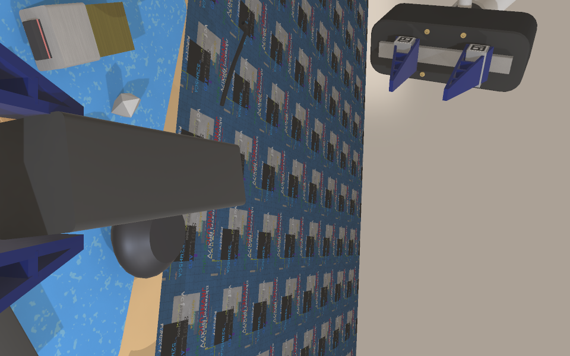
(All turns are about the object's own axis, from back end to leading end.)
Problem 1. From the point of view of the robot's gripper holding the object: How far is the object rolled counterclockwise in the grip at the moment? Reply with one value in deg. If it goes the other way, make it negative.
+7
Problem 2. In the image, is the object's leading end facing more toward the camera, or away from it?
Away
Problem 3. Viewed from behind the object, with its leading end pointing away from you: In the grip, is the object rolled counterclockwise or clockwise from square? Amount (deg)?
7° counterclockwise
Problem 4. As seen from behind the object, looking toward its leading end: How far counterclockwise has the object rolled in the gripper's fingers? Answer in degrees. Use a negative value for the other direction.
+7
